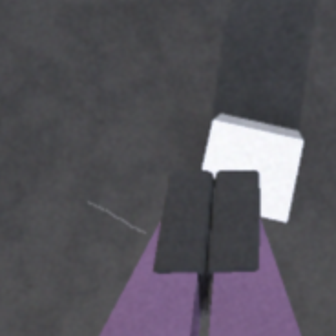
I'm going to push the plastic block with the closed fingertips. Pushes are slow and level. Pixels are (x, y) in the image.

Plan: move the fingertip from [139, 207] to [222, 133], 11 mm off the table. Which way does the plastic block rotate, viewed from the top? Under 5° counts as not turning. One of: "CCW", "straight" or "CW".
CW
